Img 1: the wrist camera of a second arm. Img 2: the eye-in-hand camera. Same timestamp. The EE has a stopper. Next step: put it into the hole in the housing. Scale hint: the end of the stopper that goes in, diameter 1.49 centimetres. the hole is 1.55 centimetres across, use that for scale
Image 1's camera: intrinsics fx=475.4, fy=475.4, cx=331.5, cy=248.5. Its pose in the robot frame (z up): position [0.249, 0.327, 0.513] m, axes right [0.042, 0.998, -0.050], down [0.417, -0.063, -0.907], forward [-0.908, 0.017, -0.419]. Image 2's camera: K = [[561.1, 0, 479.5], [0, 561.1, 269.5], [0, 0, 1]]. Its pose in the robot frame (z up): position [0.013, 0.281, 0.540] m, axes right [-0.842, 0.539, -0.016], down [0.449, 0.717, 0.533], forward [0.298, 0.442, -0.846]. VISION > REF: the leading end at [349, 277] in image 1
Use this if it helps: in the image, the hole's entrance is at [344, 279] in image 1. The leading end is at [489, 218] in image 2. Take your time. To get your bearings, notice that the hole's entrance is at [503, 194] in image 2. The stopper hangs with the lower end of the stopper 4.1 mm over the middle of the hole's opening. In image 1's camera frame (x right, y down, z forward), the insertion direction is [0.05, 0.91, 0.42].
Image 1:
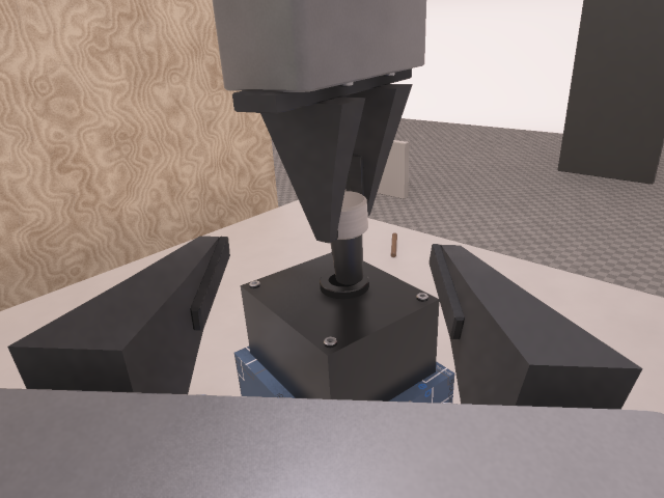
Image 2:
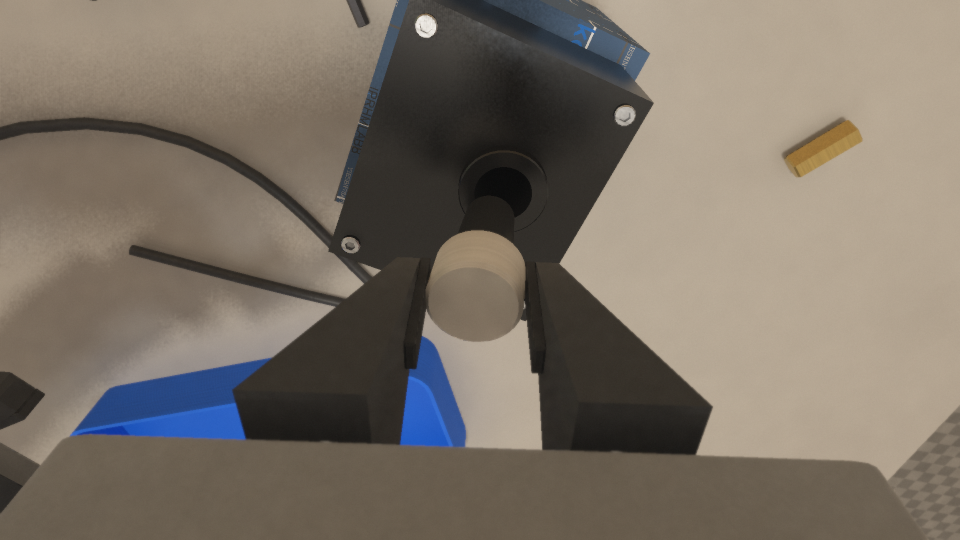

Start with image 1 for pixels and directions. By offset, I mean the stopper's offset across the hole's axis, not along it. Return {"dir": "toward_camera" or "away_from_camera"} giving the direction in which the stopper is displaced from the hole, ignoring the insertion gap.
{"dir": "toward_camera"}
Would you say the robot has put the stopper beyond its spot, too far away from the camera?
No
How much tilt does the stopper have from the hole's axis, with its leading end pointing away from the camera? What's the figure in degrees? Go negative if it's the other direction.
4
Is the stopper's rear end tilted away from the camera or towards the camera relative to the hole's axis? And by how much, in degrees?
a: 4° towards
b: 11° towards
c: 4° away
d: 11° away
a
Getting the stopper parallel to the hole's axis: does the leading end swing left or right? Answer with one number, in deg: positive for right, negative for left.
-2
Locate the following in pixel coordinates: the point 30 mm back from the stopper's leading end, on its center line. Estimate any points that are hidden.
[344, 220]
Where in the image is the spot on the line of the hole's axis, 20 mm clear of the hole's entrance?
[342, 242]
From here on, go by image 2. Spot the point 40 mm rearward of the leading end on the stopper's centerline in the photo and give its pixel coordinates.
[473, 305]
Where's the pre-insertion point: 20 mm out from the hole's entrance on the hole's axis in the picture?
[504, 229]
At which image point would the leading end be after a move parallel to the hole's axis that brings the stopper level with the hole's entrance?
[489, 211]
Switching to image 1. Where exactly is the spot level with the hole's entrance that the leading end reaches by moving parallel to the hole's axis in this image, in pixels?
[349, 284]
